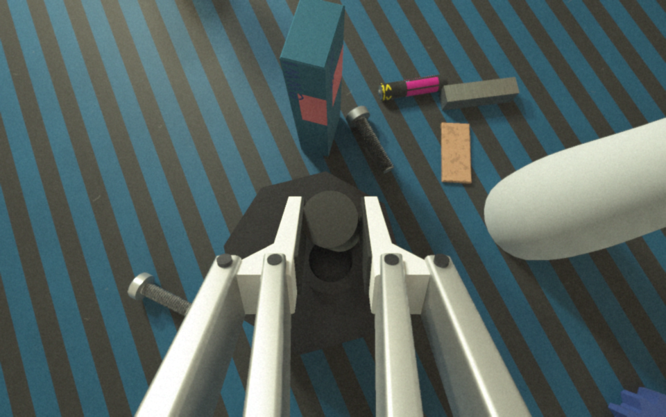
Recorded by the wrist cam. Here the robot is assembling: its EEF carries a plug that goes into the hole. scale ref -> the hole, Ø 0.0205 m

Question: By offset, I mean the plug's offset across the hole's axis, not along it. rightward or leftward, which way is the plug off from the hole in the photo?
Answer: rightward
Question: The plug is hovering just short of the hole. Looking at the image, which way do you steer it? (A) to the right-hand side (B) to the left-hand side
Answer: B
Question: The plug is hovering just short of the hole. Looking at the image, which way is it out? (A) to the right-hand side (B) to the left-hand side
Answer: A
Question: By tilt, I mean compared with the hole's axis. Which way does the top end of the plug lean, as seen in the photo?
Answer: Left
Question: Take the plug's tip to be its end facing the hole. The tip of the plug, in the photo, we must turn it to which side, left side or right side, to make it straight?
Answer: left
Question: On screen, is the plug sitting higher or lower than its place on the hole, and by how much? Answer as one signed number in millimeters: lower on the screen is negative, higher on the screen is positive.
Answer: +12.7 mm
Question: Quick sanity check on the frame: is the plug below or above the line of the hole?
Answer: Above
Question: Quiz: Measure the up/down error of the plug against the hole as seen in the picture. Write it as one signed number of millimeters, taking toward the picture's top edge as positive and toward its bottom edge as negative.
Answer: +12.7 mm
